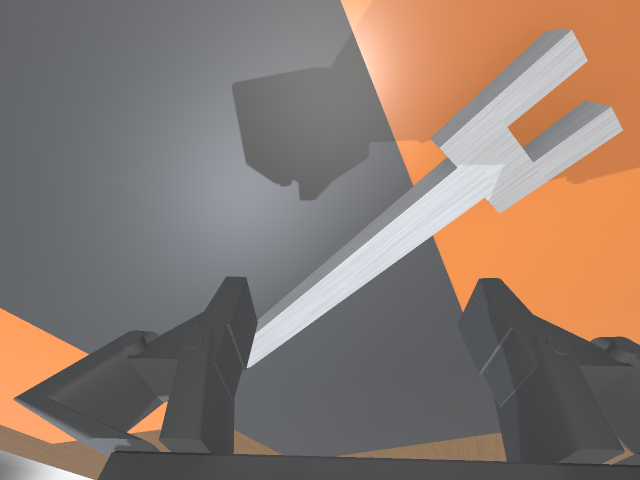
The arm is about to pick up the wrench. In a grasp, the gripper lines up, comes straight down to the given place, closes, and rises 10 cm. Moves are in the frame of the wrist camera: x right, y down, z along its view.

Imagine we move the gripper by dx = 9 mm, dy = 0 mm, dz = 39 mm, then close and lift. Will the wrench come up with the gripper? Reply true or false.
false

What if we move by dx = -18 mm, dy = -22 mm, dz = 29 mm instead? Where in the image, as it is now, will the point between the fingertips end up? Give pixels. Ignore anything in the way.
(308, 238)

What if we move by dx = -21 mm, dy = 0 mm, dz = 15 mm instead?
(299, 293)

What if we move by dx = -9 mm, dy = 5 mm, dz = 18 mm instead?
(329, 303)

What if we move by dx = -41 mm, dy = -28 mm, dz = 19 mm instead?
(251, 221)

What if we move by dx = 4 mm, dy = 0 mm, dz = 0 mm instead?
(369, 302)
